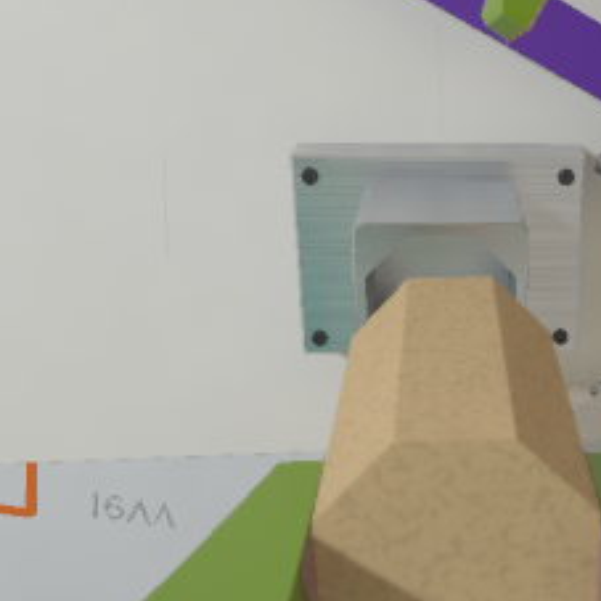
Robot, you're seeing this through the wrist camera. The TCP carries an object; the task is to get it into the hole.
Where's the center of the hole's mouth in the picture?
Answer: [441, 308]

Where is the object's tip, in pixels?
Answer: [452, 372]

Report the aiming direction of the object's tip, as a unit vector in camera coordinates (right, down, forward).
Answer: [-0.05, -0.43, 0.90]

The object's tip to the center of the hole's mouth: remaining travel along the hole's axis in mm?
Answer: 75 mm

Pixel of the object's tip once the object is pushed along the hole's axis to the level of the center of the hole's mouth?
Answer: [449, 265]

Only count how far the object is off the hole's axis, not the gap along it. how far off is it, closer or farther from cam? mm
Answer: closer, 11 mm

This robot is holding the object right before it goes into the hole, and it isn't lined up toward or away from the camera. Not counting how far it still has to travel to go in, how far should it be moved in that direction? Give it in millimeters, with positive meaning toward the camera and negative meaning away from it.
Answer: -11 mm

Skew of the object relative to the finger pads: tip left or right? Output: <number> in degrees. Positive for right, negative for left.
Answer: 0.0
